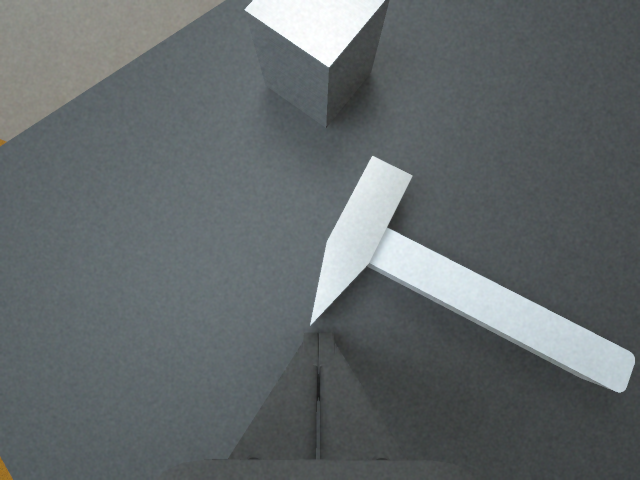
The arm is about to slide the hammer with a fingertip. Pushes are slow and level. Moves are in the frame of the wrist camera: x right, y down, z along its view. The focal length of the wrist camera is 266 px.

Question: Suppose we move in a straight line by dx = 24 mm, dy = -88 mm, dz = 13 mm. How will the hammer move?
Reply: It slides, and turns clockwise by about 40° (seen from above).

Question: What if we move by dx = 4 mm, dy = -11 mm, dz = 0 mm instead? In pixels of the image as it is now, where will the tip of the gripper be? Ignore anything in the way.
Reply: (325, 330)

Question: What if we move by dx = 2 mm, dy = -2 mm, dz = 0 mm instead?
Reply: (322, 344)

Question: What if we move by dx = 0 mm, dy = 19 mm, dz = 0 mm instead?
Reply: (318, 376)
